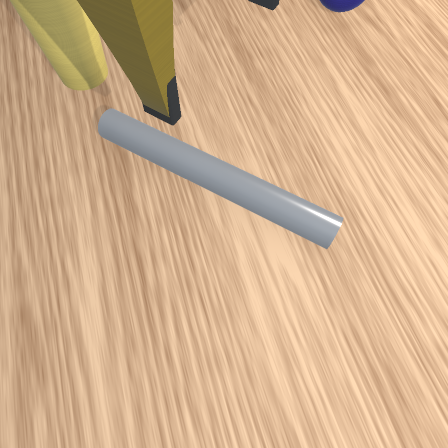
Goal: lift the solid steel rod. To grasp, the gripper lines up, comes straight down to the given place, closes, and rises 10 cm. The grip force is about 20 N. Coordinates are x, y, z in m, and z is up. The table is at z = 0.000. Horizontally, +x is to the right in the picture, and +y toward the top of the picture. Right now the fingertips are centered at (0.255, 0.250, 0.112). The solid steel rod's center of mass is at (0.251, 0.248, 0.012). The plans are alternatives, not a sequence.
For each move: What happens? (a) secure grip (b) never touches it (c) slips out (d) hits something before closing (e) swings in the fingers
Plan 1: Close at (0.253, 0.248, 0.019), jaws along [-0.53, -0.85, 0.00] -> c
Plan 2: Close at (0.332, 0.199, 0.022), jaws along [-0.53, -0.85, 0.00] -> c
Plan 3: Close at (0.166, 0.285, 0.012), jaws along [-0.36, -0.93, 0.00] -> e
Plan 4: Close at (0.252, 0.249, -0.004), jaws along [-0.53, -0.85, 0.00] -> d
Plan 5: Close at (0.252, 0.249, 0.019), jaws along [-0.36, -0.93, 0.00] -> c
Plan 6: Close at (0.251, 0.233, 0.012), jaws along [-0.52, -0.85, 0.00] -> a
